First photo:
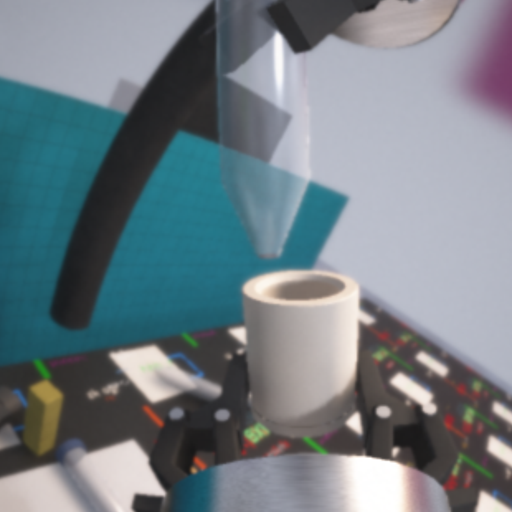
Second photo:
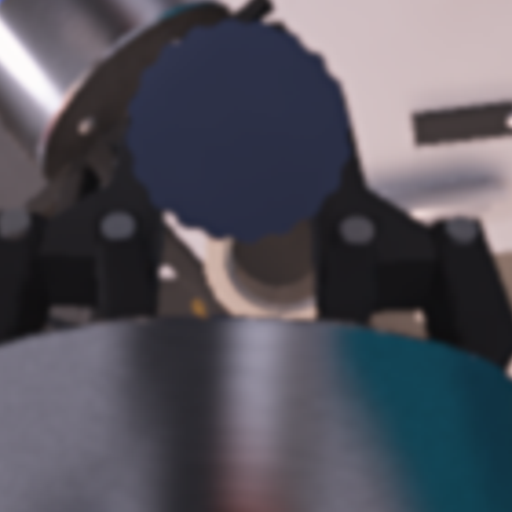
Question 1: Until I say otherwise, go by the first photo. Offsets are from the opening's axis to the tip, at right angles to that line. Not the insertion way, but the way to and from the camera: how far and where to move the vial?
25 mm farther from the camera
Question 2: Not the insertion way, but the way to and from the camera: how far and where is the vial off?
25 mm too close to the camera
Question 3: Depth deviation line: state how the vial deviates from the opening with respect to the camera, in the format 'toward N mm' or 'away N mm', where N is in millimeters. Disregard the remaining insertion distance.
toward 25 mm
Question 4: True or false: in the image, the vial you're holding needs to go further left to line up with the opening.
False
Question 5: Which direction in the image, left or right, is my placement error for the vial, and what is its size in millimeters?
Left, 9 mm
